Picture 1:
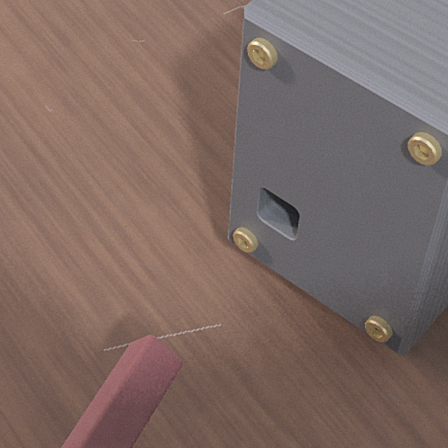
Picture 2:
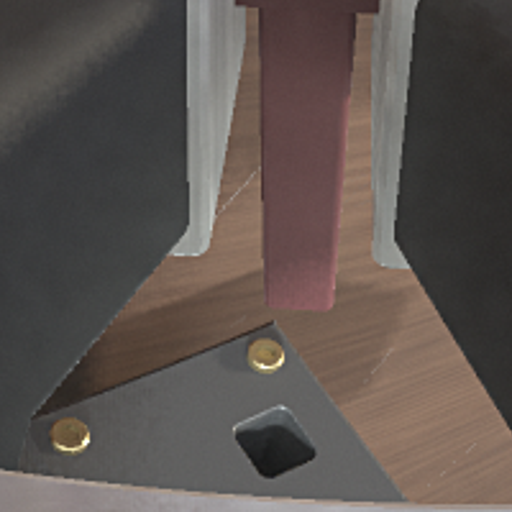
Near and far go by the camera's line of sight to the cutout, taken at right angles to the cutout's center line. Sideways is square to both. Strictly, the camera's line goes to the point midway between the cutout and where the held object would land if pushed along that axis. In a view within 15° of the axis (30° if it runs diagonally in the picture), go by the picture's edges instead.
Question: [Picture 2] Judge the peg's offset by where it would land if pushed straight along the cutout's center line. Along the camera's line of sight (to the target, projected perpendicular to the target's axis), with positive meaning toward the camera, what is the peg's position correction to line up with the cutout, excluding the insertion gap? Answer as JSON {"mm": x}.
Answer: {"mm": 2}
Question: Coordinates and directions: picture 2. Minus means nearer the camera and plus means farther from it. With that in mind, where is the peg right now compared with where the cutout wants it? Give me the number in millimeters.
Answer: +2 mm
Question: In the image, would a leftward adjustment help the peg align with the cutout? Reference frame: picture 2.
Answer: No
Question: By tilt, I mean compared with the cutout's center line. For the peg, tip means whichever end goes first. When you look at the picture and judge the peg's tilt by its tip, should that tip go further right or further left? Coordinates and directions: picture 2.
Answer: The tip should go further left.
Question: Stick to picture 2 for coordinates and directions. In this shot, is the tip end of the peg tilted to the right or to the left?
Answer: It's tilted to the right.
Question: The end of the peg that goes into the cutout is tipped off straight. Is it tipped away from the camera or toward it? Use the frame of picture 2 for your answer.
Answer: away
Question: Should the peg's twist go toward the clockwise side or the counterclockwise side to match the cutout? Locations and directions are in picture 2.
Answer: counterclockwise
